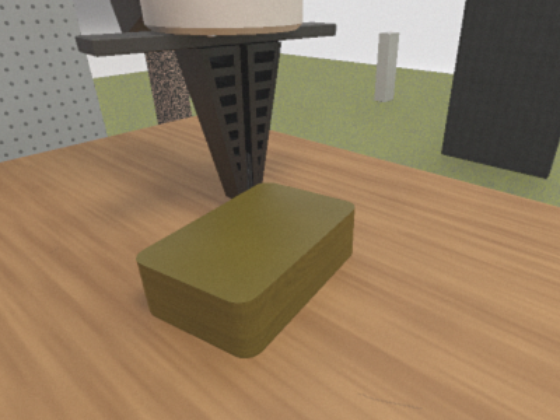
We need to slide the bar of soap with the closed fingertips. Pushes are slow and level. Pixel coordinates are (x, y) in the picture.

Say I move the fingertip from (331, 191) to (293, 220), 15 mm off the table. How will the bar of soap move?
It slides along with almost no turn.
